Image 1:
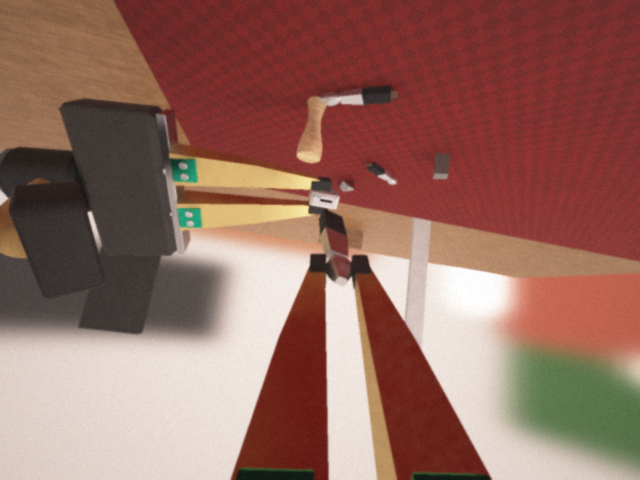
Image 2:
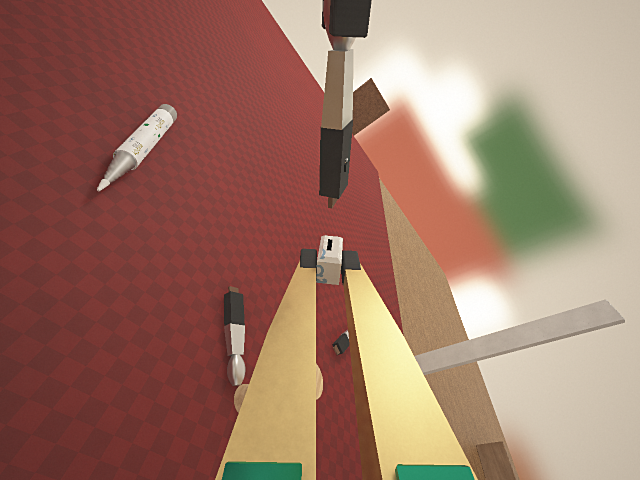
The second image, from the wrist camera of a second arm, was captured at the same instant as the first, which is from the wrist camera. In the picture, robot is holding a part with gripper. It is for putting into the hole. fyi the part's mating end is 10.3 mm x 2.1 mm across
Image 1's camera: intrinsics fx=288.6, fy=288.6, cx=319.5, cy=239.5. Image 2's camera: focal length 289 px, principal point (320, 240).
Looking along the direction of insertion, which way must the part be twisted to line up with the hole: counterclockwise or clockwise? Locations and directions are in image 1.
counterclockwise
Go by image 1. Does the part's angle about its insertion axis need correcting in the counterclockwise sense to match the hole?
Yes.
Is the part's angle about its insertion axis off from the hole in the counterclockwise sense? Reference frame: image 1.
No.
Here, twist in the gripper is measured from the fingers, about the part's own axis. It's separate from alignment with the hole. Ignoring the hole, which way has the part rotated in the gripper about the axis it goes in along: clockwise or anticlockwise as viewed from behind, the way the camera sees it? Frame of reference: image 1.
clockwise
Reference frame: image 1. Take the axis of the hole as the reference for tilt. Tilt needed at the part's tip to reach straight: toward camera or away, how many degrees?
Toward, 3°
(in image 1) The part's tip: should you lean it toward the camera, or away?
toward
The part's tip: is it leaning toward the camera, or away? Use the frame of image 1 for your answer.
away
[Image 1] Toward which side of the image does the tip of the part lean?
Right
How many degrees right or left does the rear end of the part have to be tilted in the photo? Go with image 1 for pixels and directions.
2° right.
